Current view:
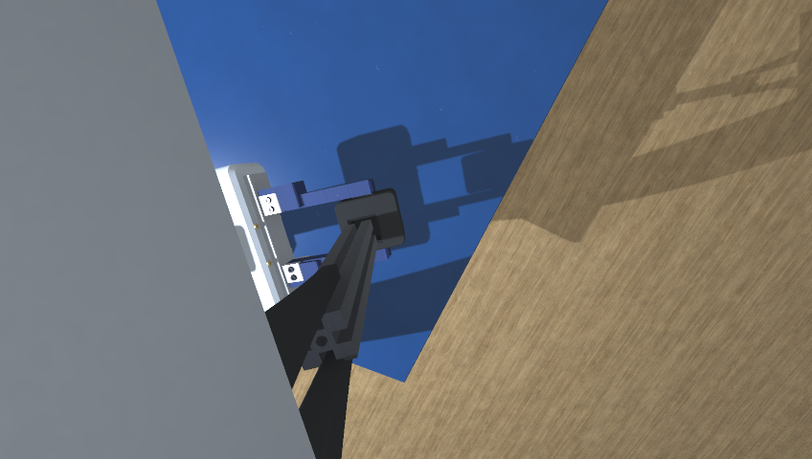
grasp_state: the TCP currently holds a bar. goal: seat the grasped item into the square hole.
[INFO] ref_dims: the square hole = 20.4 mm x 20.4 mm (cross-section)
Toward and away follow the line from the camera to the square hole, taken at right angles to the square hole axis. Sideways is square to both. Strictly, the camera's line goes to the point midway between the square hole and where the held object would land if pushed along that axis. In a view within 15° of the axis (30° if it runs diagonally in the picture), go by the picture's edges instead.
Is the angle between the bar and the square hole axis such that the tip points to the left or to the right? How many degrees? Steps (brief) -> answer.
Tip at (361, 234)
50 mm back along its center line: (352, 257)
If it were straight, that would be at (351, 254)
The difference has a component of 2.4 px to the right
At about 1.65 px/mm, that's 2.4 / 1.65 = 1.5 mm
Its tail end leans asin(1.5 / 50) = 2° that way, so its tip points to the left
Answer: 2° left

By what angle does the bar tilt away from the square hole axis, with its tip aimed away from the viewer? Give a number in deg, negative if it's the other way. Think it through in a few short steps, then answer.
Tip at (361, 234)
50 mm back along its center line: (352, 257)
If it were straight, that would be at (351, 254)
The difference has a component of 2.5 px away from the viewer
At about 1.55 px/mm, that's 2.5 / 1.55 = 1.6 mm
Its tail end leans asin(1.6 / 50) = 2° that way, so its tip points toward the viewer
Answer: -2

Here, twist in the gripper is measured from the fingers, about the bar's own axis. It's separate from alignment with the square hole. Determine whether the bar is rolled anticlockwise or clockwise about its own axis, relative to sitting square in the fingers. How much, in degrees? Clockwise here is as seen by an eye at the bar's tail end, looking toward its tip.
2° anticlockwise

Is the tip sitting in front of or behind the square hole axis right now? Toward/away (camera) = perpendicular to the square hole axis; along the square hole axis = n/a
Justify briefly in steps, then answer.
Tip at (361, 234), square hole at (365, 231)
Gap along the axis ≈ 9.2 mm
Pushed straight in, it lands at (363, 231)
Its miss has a component of 1.6 px away from the viewer
Scale that way ≈ 1.2 px/mm
Offset = 1.6 / 1.2 = 1.3 mm
Answer: behind

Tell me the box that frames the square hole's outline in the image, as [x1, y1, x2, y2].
[350, 216, 380, 245]

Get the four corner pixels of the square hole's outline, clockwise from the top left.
(350, 221), (374, 216), (380, 240), (356, 245)

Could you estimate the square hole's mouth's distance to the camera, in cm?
23.8 cm
